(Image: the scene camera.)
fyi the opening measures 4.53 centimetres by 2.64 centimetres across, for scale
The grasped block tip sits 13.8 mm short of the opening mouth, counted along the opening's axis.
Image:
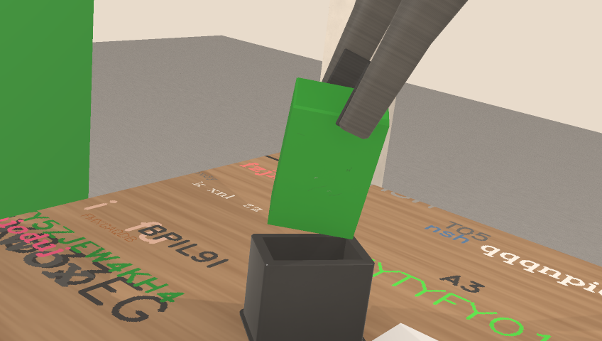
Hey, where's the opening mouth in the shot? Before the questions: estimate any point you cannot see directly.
(311,248)
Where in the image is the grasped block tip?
(310,216)
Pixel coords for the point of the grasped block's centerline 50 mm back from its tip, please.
(331,139)
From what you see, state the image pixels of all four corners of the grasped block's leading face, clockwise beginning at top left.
(273,195), (350,209), (350,239), (269,224)
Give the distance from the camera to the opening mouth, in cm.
37.6 cm
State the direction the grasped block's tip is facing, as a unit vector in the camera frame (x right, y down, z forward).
[-0.18, 0.75, 0.63]
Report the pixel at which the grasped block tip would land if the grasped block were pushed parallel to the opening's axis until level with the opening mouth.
(307,241)
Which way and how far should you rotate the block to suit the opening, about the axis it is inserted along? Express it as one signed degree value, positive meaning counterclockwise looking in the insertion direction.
+15°
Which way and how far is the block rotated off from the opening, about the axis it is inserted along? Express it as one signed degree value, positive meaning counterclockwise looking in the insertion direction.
-15°
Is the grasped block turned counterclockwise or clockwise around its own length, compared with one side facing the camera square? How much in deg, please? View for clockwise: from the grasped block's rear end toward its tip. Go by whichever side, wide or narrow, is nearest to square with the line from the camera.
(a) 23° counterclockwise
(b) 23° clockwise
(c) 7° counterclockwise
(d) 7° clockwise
c
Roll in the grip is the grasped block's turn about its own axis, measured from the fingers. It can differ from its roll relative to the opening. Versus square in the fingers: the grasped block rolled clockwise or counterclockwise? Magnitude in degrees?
clockwise, 16°
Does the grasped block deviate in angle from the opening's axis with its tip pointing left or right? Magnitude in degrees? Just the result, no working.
left, 6°
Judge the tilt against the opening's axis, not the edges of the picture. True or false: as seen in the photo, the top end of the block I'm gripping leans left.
False
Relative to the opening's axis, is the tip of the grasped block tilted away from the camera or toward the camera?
away
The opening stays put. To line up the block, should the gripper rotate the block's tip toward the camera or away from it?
Rotate the tip 21° toward the camera.
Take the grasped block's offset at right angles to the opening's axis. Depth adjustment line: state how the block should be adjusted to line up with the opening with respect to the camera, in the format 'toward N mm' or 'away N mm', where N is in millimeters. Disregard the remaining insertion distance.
toward 7.2 mm
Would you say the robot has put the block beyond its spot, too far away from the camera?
Yes
